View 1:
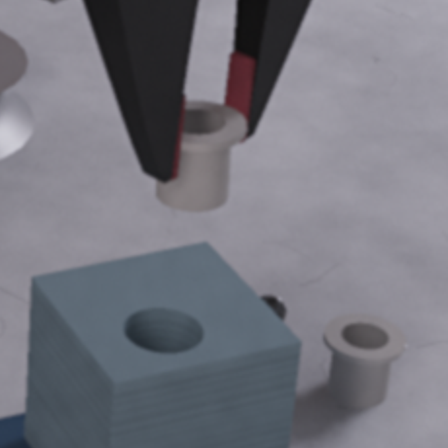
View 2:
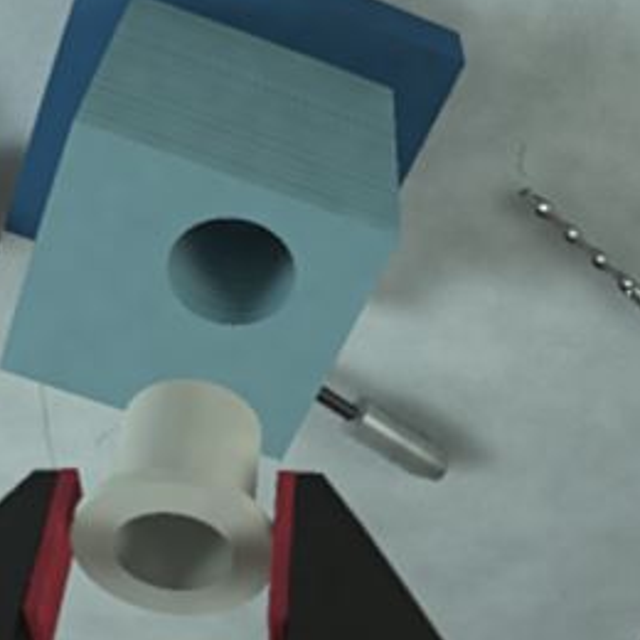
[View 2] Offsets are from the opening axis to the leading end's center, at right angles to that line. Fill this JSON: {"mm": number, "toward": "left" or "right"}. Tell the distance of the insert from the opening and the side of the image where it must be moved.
{"mm": 1.8, "toward": "right"}

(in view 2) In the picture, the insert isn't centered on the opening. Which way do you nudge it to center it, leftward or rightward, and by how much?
Rightward, 1.8 mm

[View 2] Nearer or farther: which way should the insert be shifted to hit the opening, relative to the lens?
Farther

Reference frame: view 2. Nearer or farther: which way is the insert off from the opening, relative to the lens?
Nearer

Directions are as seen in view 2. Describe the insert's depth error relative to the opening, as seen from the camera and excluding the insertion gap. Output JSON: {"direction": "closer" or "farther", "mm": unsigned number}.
{"direction": "closer", "mm": 4.0}

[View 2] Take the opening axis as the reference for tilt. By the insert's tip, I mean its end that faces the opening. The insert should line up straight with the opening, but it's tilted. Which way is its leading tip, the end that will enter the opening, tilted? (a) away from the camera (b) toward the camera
b

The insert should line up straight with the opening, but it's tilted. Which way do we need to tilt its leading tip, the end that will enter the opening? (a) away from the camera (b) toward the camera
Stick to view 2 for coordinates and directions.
a

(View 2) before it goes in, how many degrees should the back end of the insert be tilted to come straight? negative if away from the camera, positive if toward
+2°
